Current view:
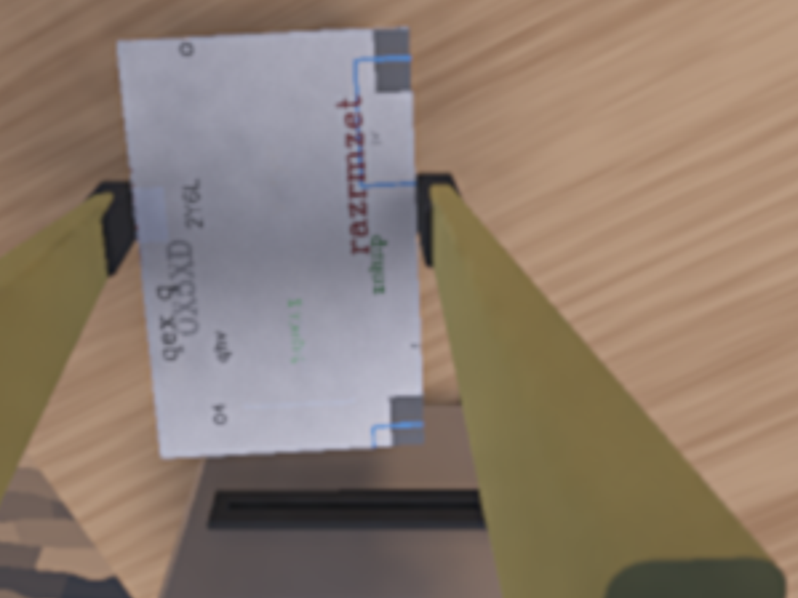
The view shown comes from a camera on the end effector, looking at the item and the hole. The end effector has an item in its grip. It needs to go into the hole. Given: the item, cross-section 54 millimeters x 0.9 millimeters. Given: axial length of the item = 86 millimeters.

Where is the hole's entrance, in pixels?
[352, 504]
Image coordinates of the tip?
[292, 450]
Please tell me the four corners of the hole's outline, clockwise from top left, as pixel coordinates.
[229, 501], [476, 500], [478, 508], [228, 509]
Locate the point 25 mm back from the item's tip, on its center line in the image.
[285, 338]
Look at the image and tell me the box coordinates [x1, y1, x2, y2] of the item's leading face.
[168, 441, 417, 458]
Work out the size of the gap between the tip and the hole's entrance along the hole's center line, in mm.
20
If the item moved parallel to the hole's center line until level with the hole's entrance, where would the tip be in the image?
[297, 531]
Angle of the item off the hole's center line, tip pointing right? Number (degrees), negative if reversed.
1
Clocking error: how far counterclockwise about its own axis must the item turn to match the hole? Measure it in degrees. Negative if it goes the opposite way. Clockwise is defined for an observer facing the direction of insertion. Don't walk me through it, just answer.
-2
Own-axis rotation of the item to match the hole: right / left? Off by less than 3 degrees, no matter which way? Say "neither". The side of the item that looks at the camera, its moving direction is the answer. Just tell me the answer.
neither
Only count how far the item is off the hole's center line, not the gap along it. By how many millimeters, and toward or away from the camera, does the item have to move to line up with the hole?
6 mm away from the camera.
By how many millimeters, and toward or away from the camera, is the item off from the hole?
6 mm toward the camera.
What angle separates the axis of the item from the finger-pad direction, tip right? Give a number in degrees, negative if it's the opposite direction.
2
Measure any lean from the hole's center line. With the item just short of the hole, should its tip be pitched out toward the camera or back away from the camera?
Back away from the camera
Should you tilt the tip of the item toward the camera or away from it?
away
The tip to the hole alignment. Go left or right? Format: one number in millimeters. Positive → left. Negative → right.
-12
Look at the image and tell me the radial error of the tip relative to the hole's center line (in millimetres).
14
